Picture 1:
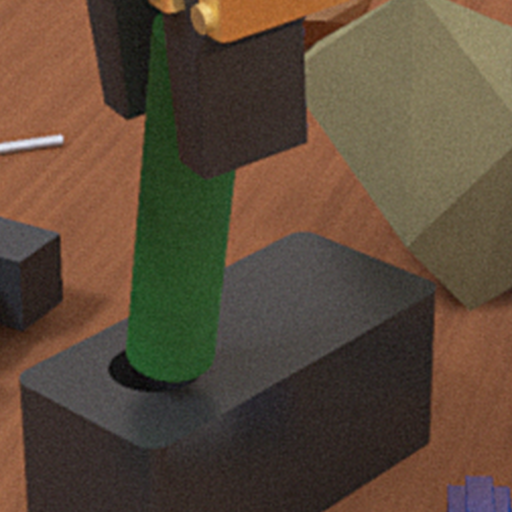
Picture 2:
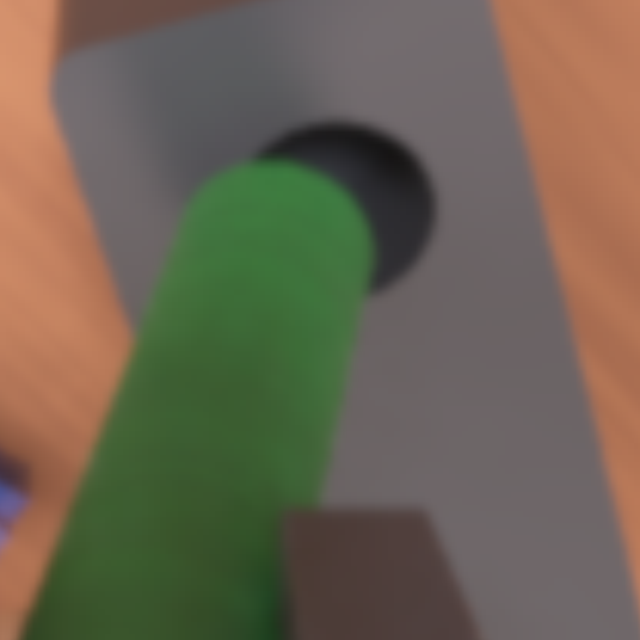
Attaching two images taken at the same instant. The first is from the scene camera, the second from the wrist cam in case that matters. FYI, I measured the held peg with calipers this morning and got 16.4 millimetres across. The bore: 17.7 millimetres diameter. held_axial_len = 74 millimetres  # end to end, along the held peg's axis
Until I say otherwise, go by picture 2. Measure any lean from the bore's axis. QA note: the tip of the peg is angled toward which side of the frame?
Right
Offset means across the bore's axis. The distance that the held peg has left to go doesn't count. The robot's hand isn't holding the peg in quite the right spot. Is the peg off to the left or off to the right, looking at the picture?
It's off to the left.
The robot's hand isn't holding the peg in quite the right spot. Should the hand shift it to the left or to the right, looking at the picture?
It should shift it to the right.
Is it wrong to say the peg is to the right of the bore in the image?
Yes
